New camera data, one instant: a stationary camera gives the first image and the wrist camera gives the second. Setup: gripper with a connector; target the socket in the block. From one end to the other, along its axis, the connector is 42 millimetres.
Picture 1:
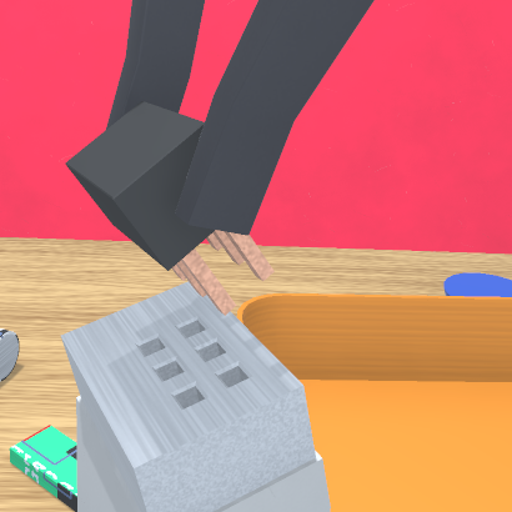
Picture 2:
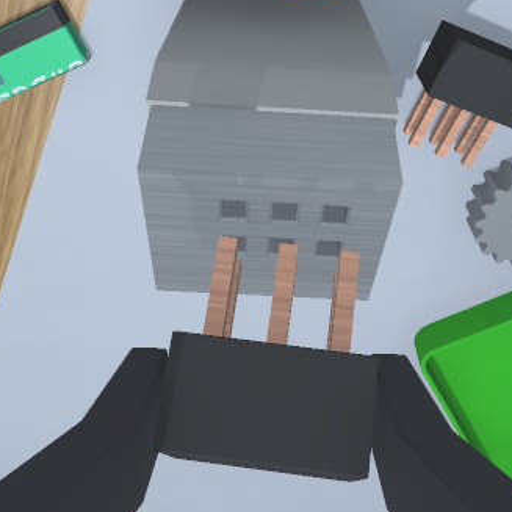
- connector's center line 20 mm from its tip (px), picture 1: (180, 215)
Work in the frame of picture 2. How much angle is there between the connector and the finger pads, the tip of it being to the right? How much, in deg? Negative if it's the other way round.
6
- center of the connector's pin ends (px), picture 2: (288, 258)
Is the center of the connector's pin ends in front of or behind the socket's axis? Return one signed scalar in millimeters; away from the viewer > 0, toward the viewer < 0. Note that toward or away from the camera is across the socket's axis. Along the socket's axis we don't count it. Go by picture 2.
-13.2
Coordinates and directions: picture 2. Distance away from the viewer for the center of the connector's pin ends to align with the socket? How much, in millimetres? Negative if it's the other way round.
13.2
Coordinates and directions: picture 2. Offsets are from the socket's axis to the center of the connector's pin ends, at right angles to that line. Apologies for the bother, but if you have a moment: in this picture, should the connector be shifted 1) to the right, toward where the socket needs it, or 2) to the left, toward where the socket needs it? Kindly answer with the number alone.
2
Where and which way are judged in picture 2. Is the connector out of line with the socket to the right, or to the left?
right
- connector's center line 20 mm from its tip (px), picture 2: (276, 352)
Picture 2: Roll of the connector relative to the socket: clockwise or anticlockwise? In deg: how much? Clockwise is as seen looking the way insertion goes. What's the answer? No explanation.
2° anticlockwise
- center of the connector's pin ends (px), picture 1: (223, 274)
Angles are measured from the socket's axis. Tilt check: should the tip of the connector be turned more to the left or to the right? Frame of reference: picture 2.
left
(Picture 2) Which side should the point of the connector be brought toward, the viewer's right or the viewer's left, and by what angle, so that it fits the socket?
The viewer's left, 7°
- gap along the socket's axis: 20.1 mm
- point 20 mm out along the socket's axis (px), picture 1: (174, 294)
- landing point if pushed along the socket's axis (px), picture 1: (237, 339)
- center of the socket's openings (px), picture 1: (190, 358)
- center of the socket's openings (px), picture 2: (282, 231)
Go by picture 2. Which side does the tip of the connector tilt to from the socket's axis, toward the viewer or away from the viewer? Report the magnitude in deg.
20° toward
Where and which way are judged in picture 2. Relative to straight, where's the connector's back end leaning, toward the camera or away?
It's leaning away from the camera.
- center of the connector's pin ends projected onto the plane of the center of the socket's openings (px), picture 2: (288, 191)
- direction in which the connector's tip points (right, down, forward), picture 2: [0.13, -0.95, 0.28]
